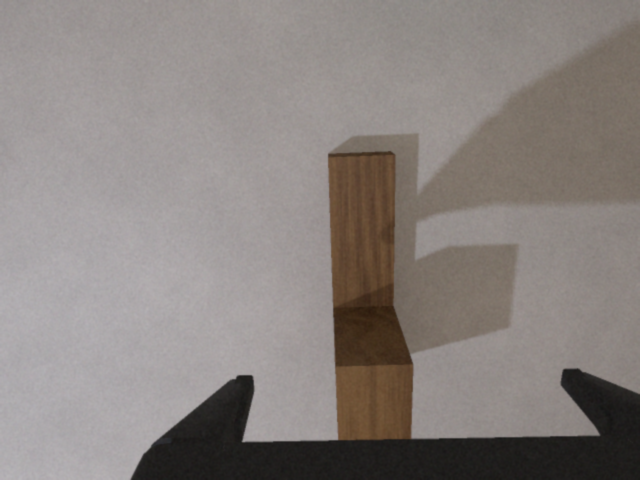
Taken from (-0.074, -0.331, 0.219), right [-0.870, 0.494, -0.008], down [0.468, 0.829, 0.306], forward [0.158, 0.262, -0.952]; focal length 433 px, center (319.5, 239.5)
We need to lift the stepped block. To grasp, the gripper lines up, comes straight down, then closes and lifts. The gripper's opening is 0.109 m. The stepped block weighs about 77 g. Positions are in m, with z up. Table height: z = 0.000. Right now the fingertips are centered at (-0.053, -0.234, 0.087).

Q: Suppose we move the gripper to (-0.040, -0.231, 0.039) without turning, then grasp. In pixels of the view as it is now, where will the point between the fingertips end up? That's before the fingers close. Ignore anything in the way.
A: (367, 332)

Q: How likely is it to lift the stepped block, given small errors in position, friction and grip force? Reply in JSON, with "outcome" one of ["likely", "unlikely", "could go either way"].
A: {"outcome": "likely"}
